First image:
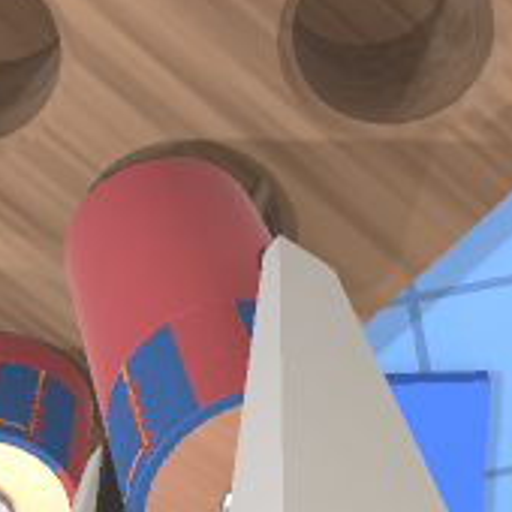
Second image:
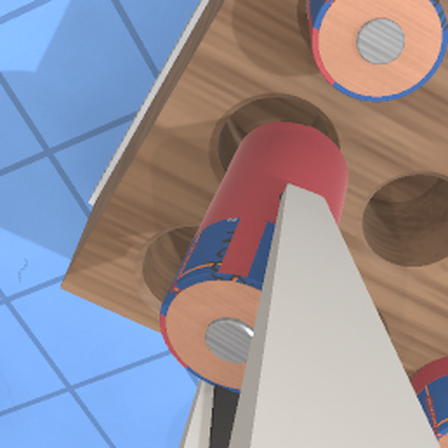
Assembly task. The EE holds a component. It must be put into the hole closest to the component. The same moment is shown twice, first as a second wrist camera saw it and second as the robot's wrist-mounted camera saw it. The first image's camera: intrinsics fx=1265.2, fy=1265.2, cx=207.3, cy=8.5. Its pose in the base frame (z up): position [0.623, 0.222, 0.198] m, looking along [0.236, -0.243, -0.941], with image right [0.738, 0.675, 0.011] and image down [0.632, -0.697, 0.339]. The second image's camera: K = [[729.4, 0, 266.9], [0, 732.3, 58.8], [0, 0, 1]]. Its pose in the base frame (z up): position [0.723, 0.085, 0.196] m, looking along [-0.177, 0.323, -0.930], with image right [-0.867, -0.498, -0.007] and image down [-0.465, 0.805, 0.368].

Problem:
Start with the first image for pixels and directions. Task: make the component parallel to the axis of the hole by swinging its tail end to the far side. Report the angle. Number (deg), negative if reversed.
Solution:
1.0
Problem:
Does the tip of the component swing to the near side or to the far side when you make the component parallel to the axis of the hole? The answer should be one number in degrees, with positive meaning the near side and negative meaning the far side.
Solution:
1.0
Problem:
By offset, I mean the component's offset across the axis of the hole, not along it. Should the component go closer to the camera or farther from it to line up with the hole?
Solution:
Farther
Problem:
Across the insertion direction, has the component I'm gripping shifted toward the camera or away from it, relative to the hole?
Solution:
It has shifted toward the camera.
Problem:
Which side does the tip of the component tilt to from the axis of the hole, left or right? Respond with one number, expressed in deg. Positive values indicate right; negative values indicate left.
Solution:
-12.6
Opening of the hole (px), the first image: [187, 240]
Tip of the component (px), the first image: [162, 244]
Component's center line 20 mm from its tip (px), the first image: [195, 328]
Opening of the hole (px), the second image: [274, 153]
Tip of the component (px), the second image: [290, 170]
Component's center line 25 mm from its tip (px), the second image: [266, 241]
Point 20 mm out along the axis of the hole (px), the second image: [274, 200]
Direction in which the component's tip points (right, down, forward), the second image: [0.22, -0.41, 0.88]
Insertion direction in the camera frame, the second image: [0.01, -0.37, 0.93]
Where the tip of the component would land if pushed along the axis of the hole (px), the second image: [290, 159]
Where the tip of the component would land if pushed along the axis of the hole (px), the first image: [163, 224]
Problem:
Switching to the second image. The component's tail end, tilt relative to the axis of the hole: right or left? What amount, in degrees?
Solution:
12.3 degrees left
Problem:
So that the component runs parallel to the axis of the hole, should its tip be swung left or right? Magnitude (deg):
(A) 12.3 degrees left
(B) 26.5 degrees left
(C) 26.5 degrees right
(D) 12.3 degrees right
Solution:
A
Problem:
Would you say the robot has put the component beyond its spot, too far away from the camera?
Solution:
Yes
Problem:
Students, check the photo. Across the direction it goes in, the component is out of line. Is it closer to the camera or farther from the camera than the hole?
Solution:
Farther
